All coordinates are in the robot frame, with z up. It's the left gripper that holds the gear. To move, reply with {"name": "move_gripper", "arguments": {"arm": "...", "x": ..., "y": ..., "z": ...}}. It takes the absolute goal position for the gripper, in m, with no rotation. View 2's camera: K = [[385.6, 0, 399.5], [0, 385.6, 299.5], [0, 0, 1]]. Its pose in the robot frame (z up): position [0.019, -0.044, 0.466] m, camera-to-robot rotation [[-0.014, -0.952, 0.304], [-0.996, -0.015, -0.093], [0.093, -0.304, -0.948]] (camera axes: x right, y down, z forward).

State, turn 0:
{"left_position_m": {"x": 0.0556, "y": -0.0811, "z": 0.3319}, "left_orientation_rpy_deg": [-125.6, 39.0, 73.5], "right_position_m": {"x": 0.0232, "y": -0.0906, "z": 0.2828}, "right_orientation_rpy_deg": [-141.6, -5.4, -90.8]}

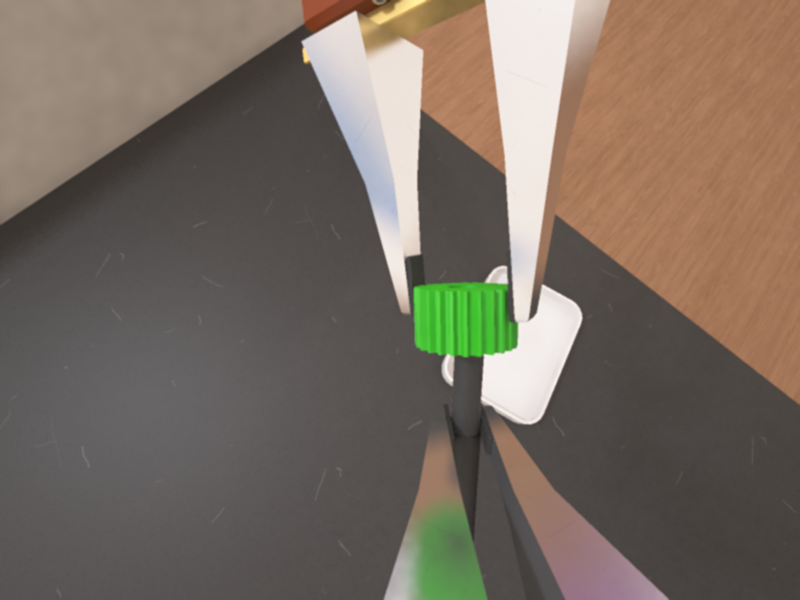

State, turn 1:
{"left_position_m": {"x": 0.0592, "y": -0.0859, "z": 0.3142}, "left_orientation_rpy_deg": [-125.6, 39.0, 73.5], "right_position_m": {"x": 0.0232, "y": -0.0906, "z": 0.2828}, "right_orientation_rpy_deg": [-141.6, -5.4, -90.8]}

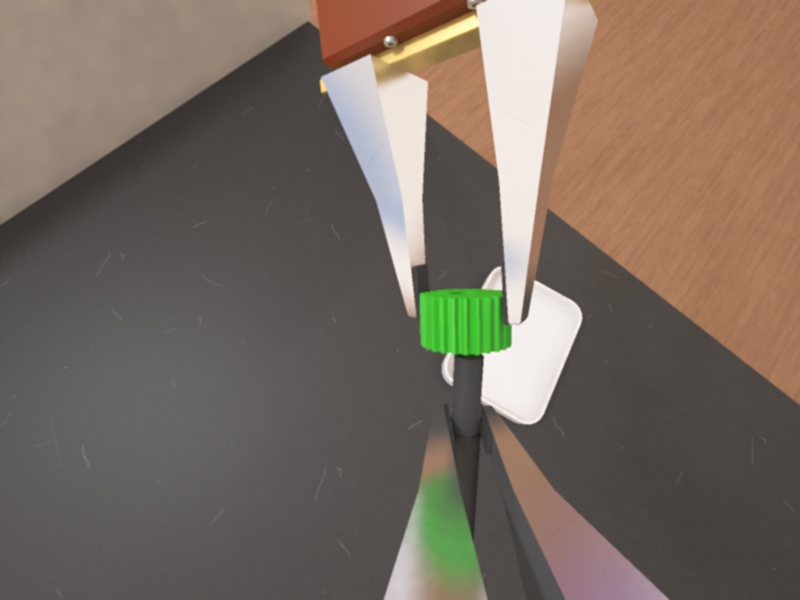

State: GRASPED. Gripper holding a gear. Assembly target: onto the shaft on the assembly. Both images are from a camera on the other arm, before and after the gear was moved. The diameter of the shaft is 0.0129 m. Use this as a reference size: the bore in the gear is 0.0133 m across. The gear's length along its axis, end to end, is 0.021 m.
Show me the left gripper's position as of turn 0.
{"x": 0.0556, "y": -0.0811, "z": 0.3319}
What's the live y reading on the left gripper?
-0.0859
